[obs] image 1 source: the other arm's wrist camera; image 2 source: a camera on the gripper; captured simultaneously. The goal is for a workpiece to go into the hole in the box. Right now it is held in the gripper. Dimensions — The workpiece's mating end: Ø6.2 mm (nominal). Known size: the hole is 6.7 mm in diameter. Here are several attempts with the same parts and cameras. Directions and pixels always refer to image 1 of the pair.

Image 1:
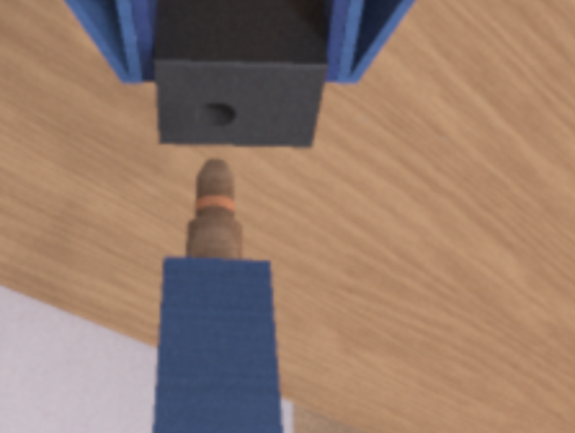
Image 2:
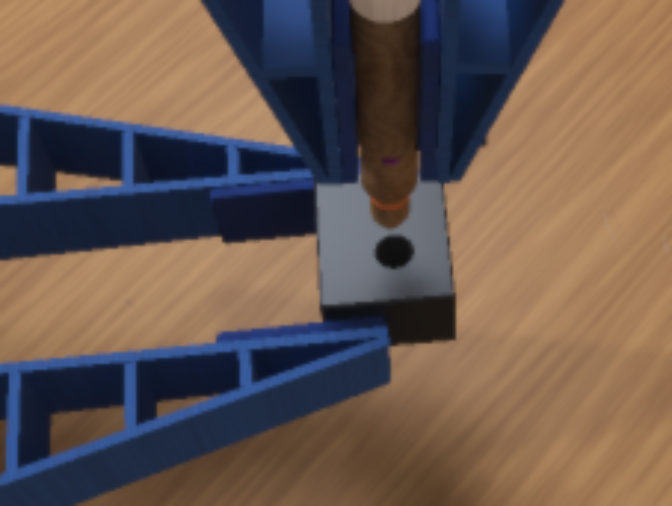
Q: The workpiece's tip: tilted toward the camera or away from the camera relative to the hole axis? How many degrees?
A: toward, 3°
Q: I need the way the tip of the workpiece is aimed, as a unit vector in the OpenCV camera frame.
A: [0.01, -0.91, 0.41]

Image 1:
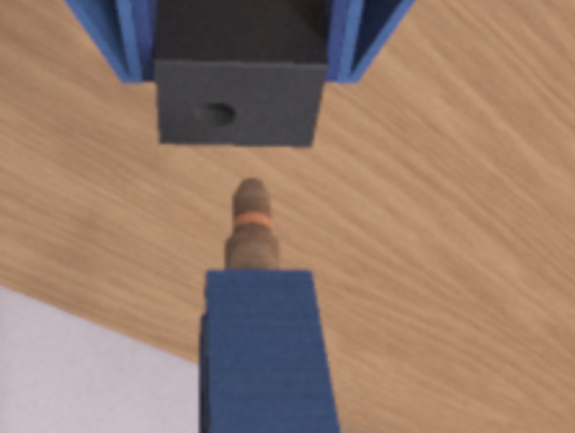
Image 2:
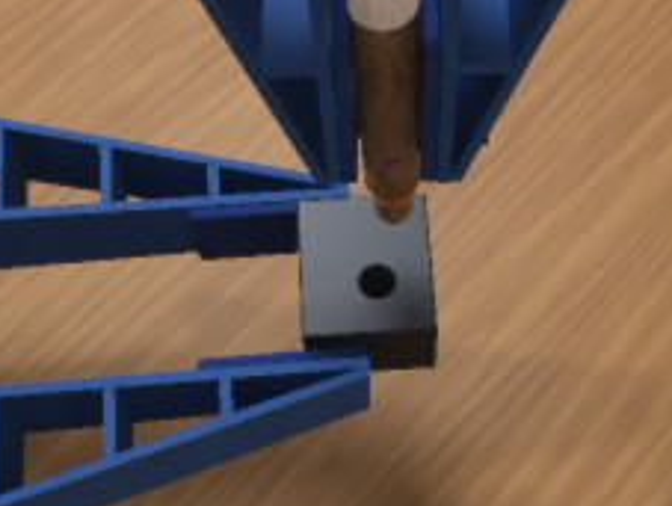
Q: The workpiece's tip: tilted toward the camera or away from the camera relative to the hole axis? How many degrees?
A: away, 1°
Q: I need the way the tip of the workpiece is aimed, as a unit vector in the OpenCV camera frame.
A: [0.00, -0.88, 0.48]

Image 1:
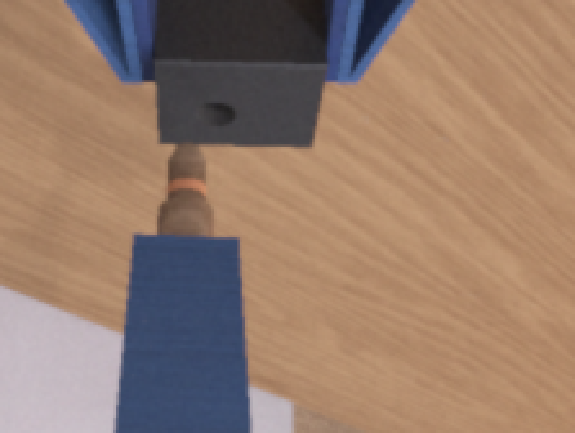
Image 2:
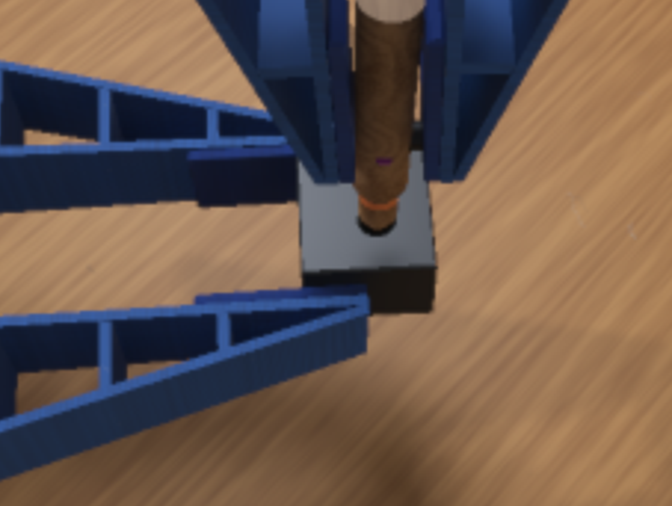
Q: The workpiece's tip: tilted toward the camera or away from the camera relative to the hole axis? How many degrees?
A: toward, 2°
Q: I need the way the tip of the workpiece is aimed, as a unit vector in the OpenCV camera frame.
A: [0.00, -0.90, 0.43]

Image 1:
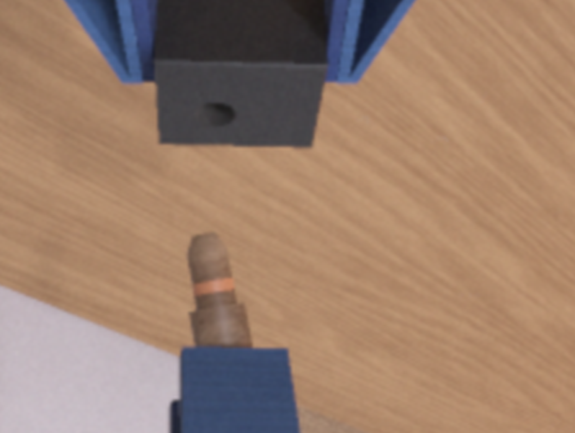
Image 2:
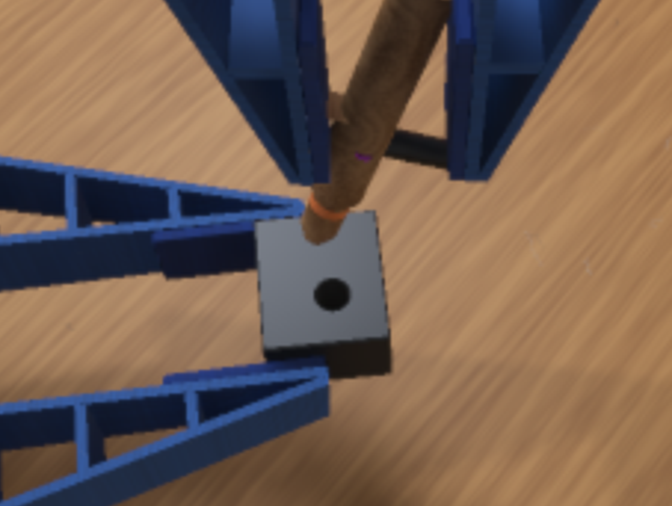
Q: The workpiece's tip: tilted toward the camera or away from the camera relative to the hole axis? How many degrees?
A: toward, 23°
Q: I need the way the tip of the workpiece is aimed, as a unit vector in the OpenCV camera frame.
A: [-0.18, -0.98, 0.07]

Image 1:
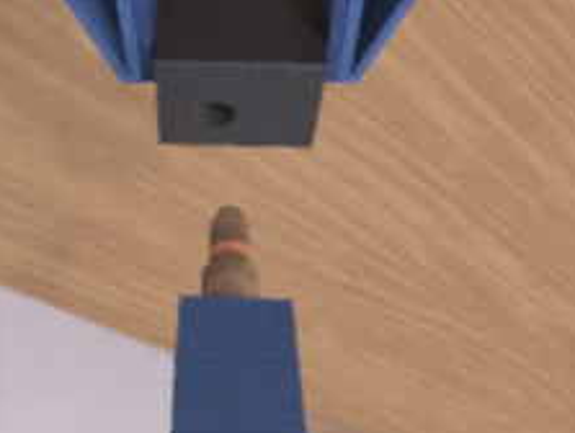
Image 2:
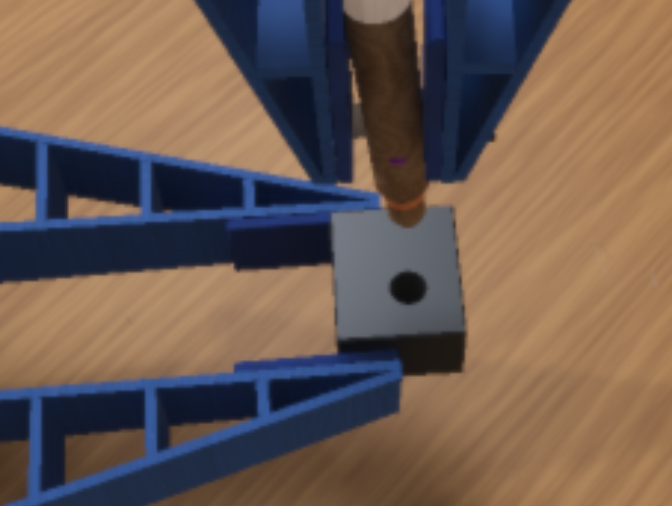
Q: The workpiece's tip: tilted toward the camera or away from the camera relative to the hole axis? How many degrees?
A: away, 5°
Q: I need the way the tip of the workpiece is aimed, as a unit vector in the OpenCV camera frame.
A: [-0.01, -0.85, 0.53]
